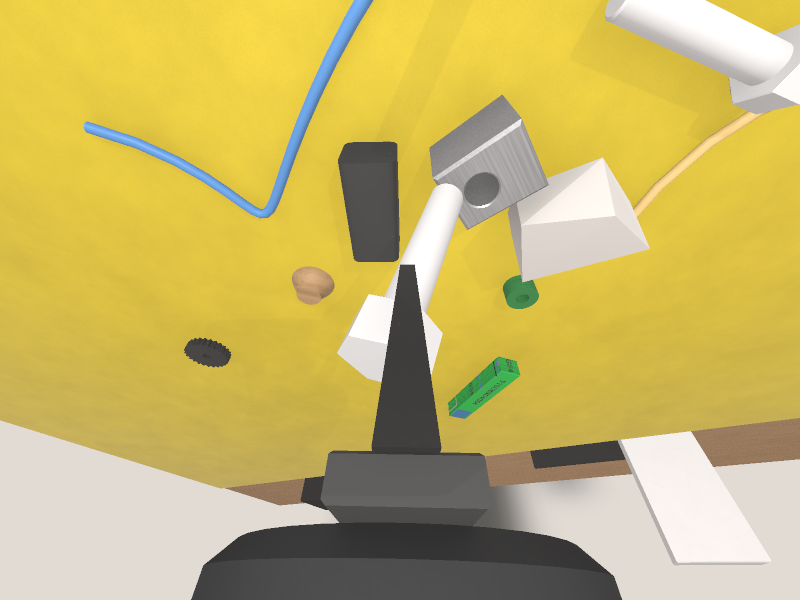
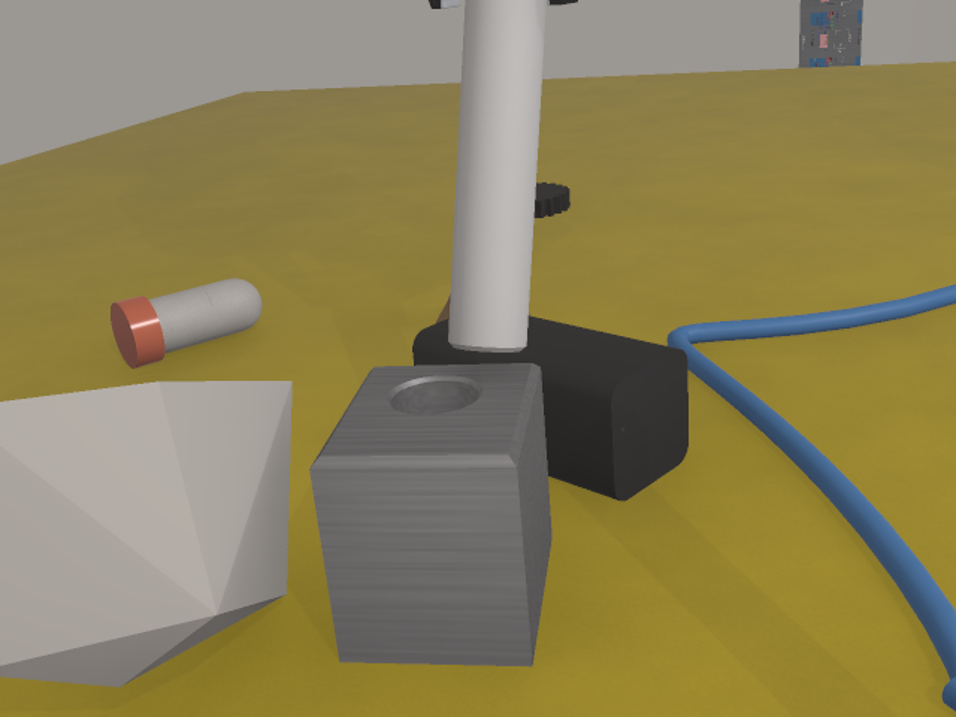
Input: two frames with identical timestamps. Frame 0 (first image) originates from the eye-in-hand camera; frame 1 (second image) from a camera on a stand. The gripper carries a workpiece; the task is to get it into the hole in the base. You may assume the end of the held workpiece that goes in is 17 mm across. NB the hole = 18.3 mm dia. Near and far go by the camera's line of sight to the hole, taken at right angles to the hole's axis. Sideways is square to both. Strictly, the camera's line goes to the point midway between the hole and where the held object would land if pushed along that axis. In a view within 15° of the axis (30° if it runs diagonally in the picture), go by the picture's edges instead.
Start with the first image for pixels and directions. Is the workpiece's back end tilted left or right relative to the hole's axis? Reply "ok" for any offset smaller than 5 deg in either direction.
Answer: Left

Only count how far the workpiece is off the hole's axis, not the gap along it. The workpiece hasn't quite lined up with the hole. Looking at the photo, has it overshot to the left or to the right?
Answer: It has overshot to the left.

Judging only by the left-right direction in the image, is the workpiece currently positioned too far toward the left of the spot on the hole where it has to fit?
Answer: Yes
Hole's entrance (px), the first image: [481, 190]
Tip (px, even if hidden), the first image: [447, 197]
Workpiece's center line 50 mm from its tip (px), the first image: [422, 261]
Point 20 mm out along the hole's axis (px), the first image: [488, 210]
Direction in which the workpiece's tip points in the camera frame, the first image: [0.31, -0.74, 0.60]
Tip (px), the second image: [487, 348]
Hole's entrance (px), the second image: [434, 394]
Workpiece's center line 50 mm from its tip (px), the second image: [499, 113]
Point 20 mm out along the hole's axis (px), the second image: [424, 301]
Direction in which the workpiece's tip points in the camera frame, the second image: [-0.05, 0.99, 0.11]
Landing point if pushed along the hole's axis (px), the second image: [488, 364]
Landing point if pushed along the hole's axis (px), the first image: [446, 194]

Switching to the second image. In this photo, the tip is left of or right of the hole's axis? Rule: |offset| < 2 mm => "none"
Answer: Right
